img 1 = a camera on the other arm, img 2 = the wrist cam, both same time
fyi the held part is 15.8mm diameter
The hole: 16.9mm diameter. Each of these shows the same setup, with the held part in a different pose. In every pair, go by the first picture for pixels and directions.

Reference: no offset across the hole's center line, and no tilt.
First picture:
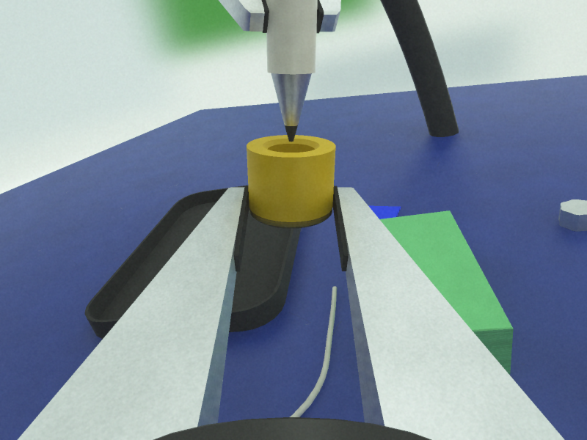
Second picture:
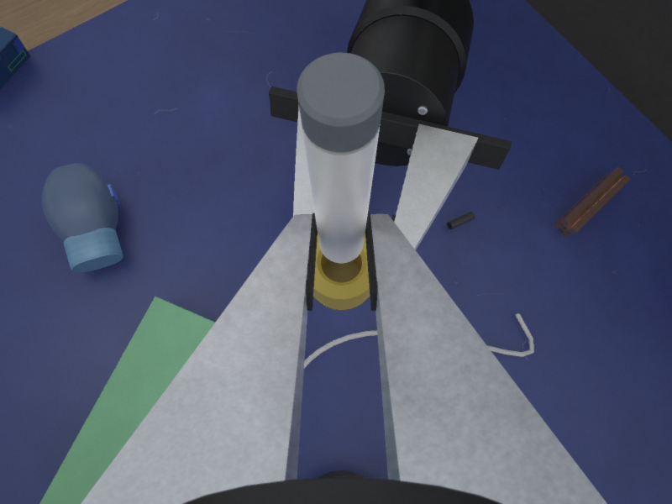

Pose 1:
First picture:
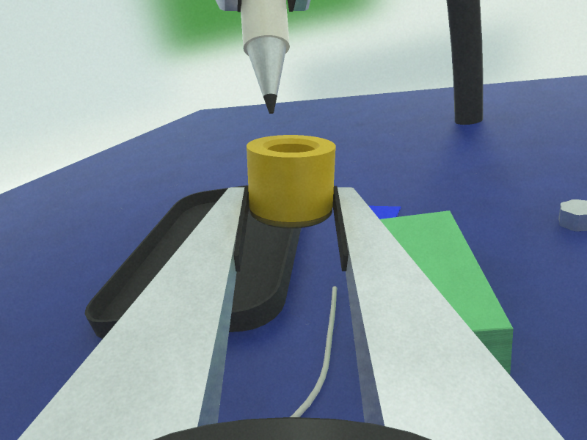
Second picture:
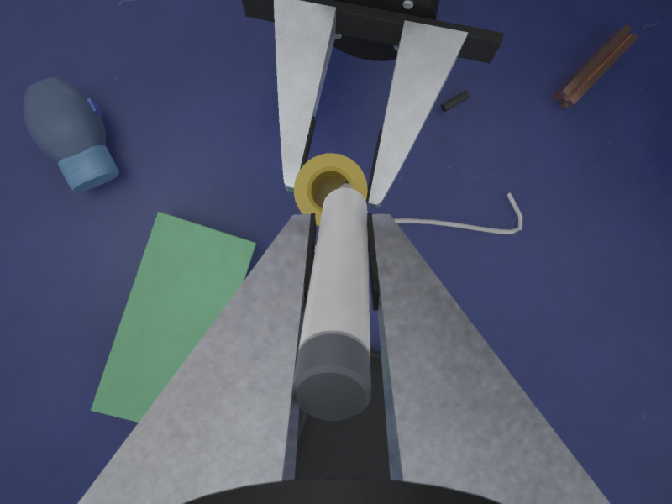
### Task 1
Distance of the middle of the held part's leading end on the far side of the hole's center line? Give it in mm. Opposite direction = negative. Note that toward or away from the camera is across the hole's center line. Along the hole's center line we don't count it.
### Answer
-2.4
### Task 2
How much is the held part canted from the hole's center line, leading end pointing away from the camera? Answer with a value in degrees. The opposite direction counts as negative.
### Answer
-31
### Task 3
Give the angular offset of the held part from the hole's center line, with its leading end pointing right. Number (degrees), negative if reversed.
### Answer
4
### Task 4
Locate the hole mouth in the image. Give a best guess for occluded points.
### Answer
(291, 145)
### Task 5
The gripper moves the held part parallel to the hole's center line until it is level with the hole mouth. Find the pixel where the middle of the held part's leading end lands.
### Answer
(272, 146)
